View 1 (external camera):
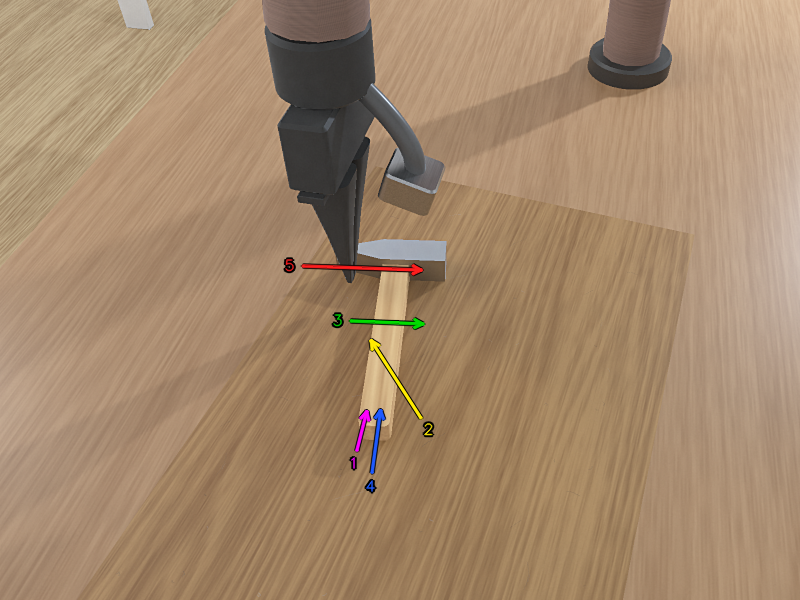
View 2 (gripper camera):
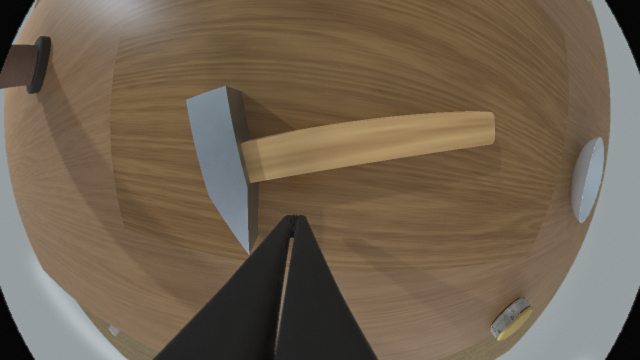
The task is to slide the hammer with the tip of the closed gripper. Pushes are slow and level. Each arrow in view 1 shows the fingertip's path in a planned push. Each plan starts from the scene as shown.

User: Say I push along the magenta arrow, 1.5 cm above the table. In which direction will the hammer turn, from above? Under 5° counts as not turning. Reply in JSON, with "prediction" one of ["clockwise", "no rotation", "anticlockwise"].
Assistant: {"prediction": "no rotation"}

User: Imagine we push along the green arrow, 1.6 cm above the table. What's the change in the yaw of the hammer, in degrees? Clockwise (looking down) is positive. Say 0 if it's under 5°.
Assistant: -30

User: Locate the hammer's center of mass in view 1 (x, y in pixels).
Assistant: (399, 267)
